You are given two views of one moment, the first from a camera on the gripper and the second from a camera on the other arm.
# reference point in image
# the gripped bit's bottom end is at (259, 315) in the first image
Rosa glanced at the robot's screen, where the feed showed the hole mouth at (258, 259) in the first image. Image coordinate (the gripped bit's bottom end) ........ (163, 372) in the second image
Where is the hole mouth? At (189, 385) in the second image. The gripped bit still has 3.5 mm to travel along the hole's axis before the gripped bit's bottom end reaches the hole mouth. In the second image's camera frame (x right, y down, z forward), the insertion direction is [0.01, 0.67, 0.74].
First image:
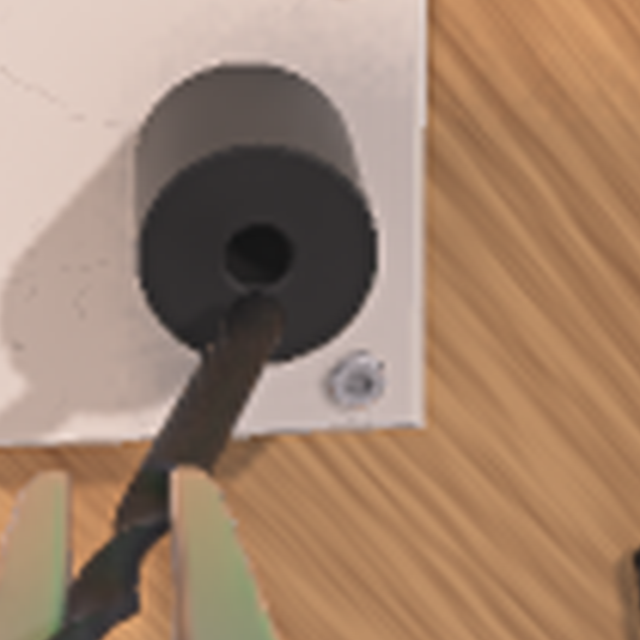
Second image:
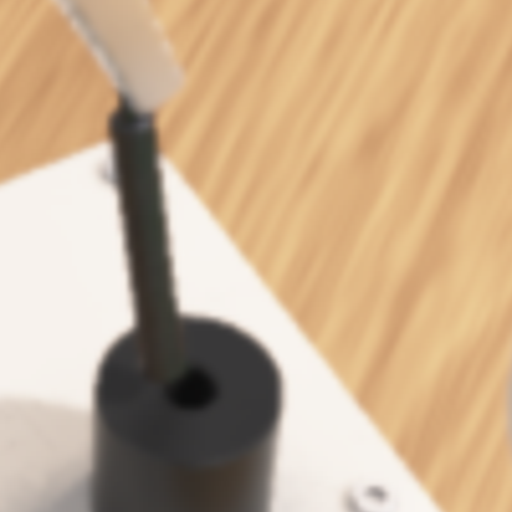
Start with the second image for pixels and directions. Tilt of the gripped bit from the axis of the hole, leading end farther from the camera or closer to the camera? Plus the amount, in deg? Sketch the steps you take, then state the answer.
Leading end at (163, 372)
20 mm back along its center line: (139, 186)
If it were straight, that would be at (173, 224)
The difference has a component of 41.9 px farther from the camera
At about 9.11 px/mm, that's 41.9 / 9.11 = 4.6 mm
Its rear end leans asin(4.6 / 20) = 13° that way, so its leading end points closer to the camera
Answer: 13° closer
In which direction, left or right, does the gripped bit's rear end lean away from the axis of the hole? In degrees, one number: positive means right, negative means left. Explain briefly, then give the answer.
Leading end at (163, 372)
20 mm back along its center line: (139, 186)
If it were straight, that would be at (173, 224)
The difference has a component of 36.4 px left
At about 12.1 px/mm, that's 36.4 / 12.1 = 3.0 mm
Its rear end leans asin(3.0 / 20) = 9° that way, so its leading end points right
Answer: -9
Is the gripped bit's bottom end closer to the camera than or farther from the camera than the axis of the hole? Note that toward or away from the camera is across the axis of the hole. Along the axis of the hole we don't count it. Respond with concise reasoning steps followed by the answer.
The second image: leading end at (163, 372), hole at (189, 385)
The first image: leading end at (259, 315), hole at (258, 259)
Let g be the gap along the axis, d the offset away from the second image's camera, and s the offset to the right in the second image
s ≈ -2.4 mm
In the second image it looks 1.0 mm out along the axis: 0.6 g + 0.8 d + 0.01 s = 1.0
In the first image it looks 3.9 mm out along the axis: 0.39 g - 0.6 d - 0.7 s = 3.9
Solving: g = 3.6 mm, d = -1.4 mm
Answer: closer
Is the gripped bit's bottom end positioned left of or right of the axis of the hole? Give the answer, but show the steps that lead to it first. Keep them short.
Leading end at (163, 372), hole at (189, 385)
Gap along the axis ≈ 3.5 mm
Pushed straight in, it lands at (161, 396)
Its miss has a component of 26.7 px left
Scale that way ≈ 11.22 px/mm
Offset = 26.7 / 11.22 = 2.4 mm
Answer: left
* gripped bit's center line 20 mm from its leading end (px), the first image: (191, 441)
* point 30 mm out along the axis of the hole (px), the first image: (289, 451)
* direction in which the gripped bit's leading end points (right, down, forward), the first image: [0.23, -0.44, 0.87]
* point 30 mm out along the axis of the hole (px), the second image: (206, 161)
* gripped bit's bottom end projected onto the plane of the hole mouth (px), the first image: (256, 295)
